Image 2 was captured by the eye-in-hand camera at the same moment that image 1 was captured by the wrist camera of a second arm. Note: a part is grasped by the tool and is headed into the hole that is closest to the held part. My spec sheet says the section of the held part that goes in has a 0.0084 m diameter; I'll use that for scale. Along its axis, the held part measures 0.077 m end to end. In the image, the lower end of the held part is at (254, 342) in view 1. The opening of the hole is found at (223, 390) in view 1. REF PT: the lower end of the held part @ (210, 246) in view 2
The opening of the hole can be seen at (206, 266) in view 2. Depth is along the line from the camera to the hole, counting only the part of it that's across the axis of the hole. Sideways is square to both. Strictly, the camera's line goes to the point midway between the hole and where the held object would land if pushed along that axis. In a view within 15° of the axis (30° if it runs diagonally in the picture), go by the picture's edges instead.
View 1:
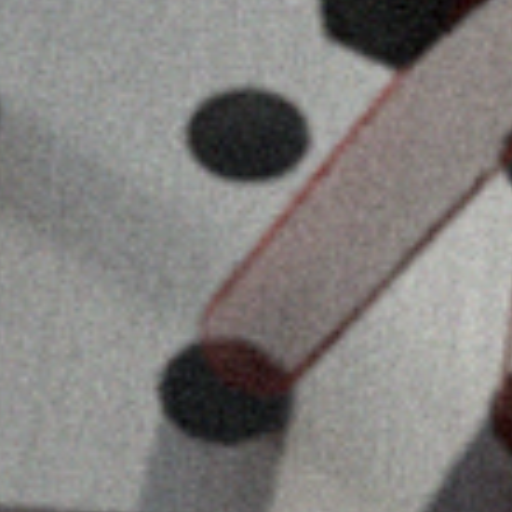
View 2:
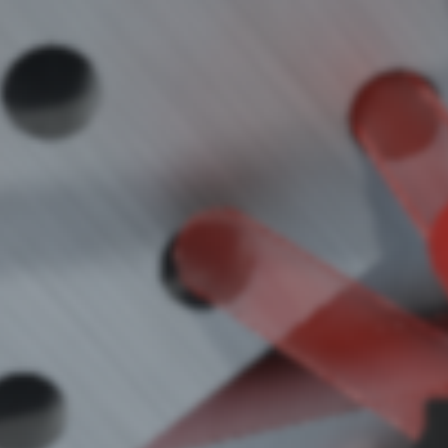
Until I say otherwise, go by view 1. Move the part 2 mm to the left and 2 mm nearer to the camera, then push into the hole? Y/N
No. Swing the part's back end 16° to the left and 15° further from the camera, pivoting on its tip. Then make that move, and push it straight in.
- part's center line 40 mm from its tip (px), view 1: (461, 107)
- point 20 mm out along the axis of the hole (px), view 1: (230, 209)
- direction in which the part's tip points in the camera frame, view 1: [-0.31, 0.28, 0.91]
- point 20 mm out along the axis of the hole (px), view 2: (243, 353)
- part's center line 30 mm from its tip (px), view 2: (396, 364)
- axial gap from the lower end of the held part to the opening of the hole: 3 mm
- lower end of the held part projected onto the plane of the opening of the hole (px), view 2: (205, 236)
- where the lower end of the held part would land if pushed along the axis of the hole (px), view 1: (253, 364)
